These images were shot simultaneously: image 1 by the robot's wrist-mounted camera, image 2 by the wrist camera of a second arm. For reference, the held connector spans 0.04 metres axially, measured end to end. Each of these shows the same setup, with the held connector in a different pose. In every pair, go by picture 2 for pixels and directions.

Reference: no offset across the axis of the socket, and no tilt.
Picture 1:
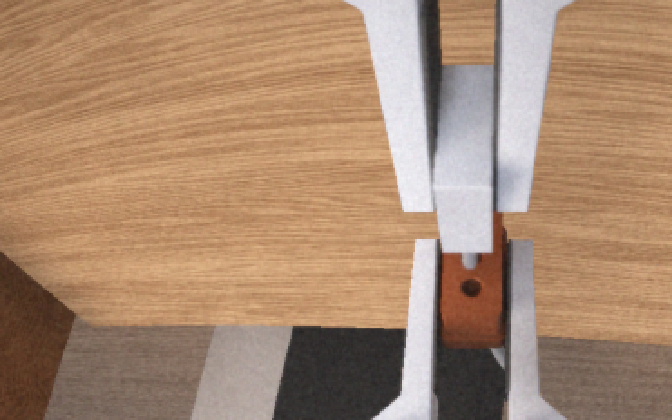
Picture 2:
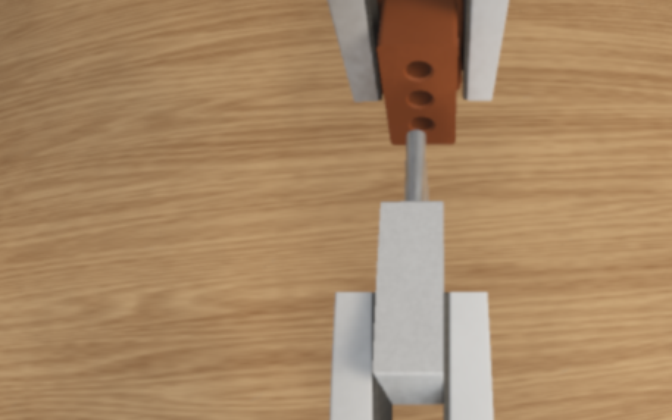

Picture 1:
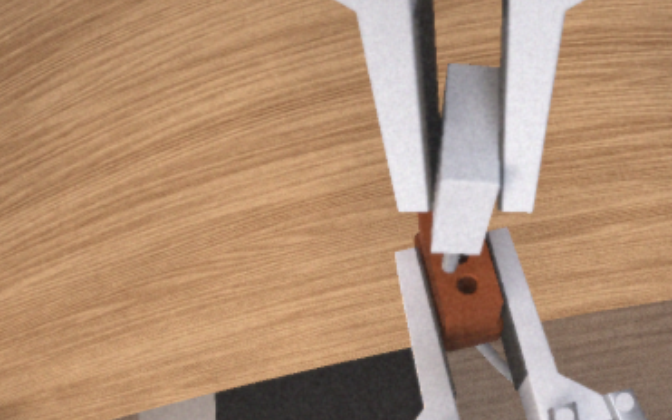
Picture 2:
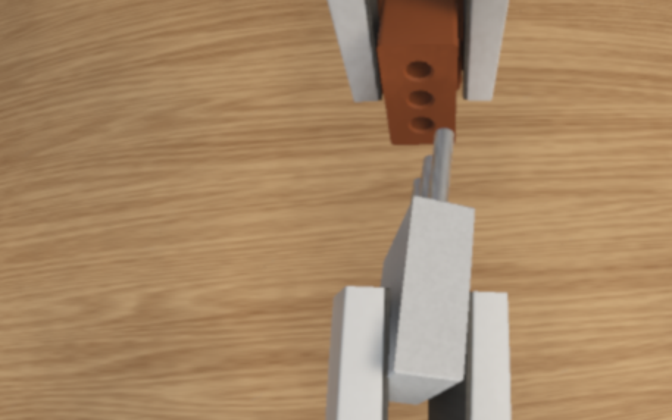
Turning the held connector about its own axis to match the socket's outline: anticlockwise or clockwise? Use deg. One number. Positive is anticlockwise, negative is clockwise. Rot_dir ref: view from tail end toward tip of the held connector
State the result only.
16
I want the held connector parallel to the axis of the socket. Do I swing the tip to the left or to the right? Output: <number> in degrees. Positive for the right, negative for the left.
-4
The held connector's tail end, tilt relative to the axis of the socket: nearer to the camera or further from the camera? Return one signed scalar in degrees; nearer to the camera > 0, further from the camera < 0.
0
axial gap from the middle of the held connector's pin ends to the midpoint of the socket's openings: 15.1 mm

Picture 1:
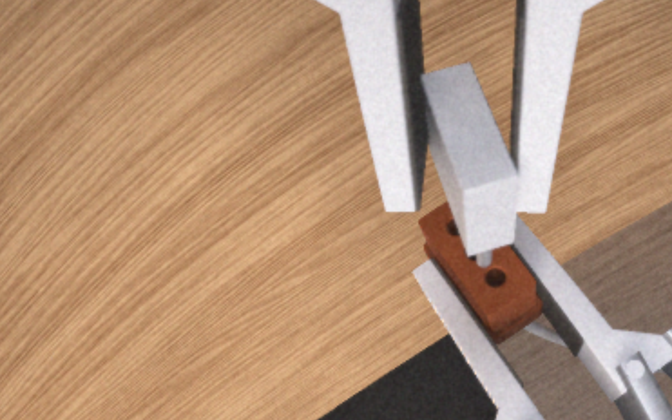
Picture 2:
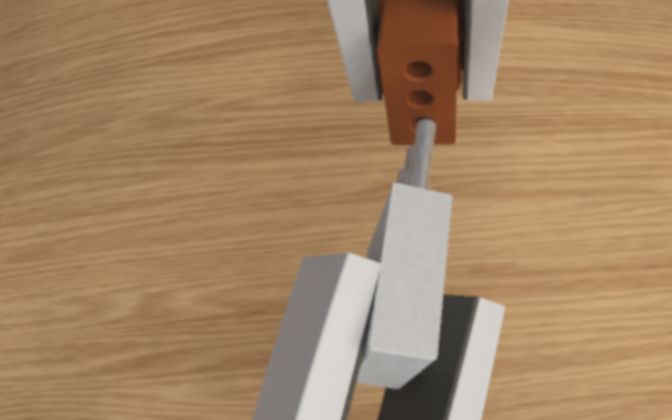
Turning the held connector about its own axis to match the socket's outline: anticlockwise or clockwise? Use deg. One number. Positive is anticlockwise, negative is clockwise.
16
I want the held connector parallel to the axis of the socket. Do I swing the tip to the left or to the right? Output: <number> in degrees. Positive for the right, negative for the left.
-5
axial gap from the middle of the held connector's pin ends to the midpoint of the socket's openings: 12.1 mm

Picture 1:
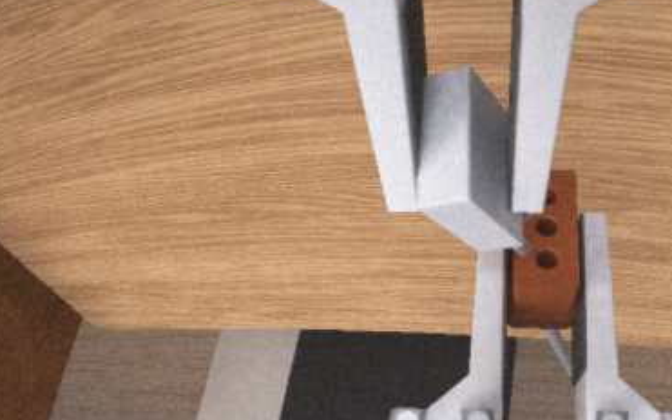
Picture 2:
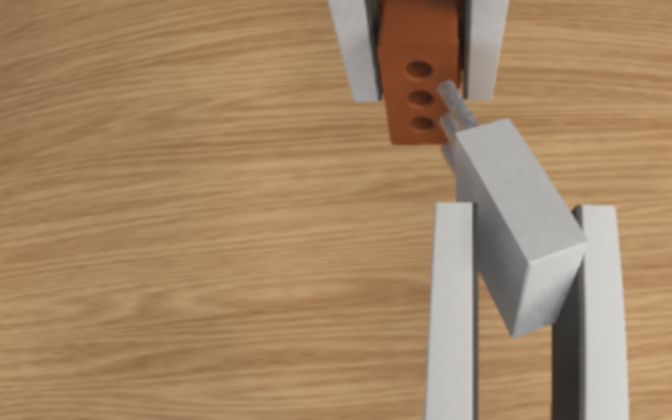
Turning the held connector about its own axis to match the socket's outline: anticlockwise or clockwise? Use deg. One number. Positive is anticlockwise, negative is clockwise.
0
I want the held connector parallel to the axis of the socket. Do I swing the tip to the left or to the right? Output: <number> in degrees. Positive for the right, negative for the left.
22
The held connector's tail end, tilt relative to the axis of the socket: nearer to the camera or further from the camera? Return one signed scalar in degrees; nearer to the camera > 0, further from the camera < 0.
8
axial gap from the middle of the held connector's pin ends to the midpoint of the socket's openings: 4.7 mm
